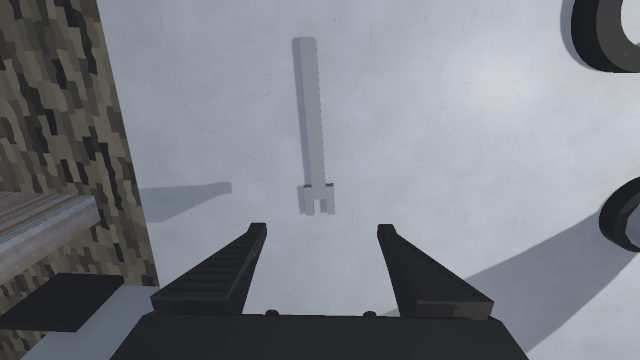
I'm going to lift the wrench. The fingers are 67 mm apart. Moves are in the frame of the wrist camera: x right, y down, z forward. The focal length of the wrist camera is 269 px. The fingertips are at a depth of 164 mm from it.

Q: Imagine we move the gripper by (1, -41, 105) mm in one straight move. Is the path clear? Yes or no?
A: Yes

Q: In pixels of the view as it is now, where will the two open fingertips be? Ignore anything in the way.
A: (289, 168) and (356, 169)

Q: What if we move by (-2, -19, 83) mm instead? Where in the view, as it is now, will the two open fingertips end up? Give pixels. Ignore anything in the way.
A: (282, 191) and (355, 192)

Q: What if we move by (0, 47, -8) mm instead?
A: (264, 312) and (379, 313)
